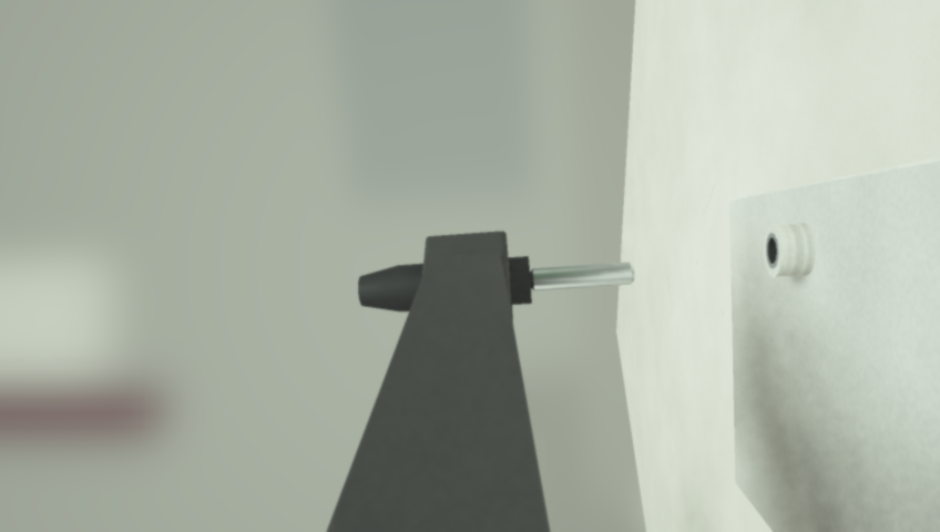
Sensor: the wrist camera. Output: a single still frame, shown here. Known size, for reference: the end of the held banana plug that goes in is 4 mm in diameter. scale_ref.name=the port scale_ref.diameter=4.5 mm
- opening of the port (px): (772, 250)
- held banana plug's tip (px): (633, 272)
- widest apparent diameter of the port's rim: 27 px
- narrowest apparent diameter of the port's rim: 9 px
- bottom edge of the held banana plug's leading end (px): (633, 280)
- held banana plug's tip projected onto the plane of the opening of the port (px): (770, 268)
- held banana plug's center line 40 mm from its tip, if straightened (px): (409, 279)
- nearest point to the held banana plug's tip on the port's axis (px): (633, 255)
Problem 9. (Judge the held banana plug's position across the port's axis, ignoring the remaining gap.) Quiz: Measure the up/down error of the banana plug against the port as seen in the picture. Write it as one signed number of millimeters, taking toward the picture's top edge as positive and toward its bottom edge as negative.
-3.0 mm
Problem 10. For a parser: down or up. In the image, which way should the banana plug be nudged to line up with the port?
up
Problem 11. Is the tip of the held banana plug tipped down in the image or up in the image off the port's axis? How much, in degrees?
up, 2.0°
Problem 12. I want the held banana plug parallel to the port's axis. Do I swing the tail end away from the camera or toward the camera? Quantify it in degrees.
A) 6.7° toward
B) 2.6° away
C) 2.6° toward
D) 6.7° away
B
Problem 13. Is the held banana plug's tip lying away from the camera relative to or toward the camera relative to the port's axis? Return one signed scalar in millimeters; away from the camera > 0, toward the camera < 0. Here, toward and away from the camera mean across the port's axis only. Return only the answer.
+1.1
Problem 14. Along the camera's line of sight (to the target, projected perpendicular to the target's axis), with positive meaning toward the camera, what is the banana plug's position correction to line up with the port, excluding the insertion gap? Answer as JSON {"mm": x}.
{"mm": 1.1}
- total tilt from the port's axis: 3.3°
